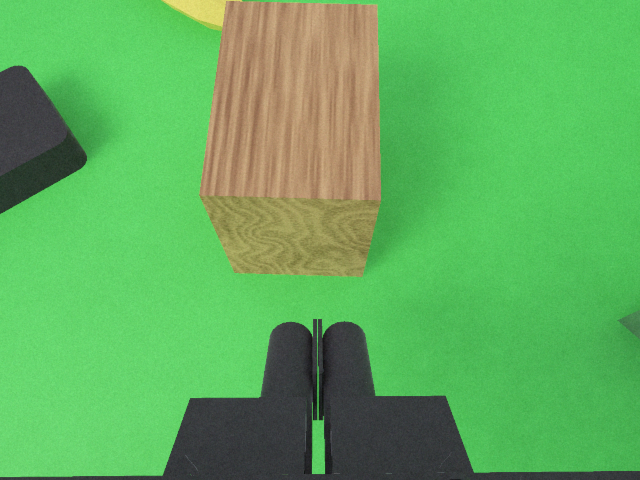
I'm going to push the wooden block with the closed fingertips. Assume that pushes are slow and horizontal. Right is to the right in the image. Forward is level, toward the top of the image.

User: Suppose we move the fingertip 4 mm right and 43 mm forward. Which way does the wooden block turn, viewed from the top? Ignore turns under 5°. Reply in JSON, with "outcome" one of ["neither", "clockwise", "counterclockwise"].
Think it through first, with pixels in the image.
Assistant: The push goes from (317, 340) to (333, 184).
In the image, it goes mostly up.
The center of mass is at (299, 150). Projected to the push's height, it's at (298, 123).
The push's line passes right of the center of mass.
Pushing up, right of the center of mass, turns it counterclockwise.
Answer: {"outcome": "counterclockwise"}
